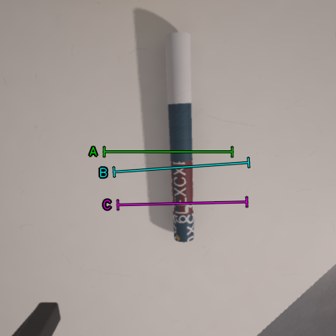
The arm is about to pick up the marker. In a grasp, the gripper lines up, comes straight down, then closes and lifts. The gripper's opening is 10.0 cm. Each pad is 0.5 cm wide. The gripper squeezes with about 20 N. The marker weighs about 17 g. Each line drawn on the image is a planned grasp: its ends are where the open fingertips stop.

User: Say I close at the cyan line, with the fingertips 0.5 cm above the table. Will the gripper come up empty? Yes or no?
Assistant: No
